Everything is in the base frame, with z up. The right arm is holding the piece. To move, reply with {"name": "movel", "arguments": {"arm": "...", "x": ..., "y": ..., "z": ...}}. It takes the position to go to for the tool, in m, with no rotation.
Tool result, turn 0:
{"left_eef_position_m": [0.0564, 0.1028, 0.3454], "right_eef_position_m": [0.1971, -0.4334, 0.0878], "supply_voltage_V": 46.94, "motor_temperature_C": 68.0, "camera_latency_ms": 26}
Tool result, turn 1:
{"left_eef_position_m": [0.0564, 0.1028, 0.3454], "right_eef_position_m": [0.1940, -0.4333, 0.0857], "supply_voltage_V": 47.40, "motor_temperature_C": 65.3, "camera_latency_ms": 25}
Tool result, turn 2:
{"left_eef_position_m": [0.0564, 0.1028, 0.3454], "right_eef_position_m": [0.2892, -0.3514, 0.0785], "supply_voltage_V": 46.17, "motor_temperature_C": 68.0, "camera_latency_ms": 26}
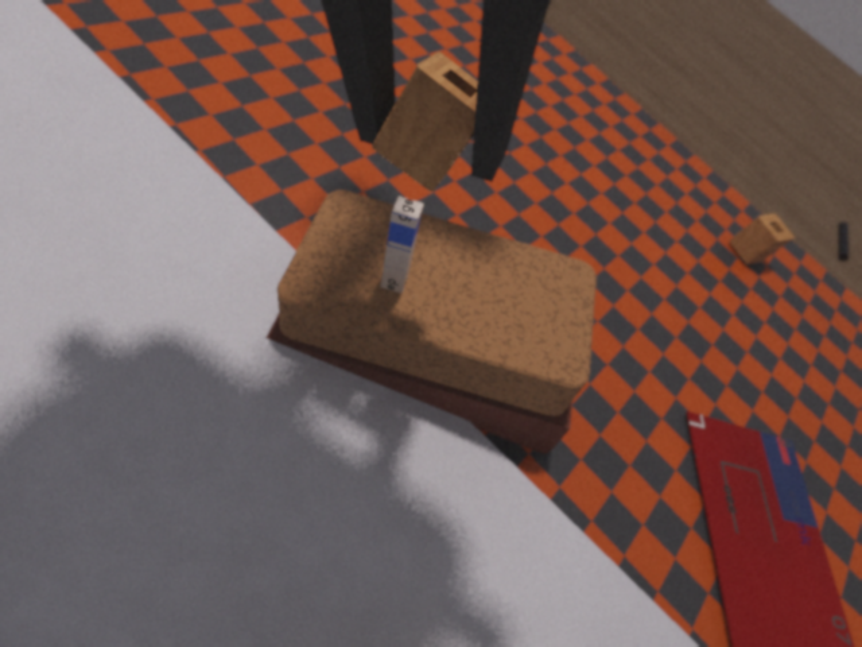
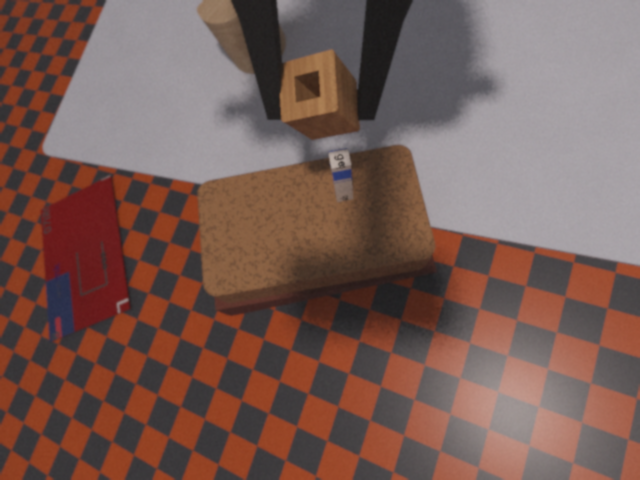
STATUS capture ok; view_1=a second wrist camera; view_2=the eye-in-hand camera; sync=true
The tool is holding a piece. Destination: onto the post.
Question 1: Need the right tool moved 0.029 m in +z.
{"name": "movel", "arguments": {"arm": "right", "x": 0.2892, "y": -0.3514, "z": 0.1075}}
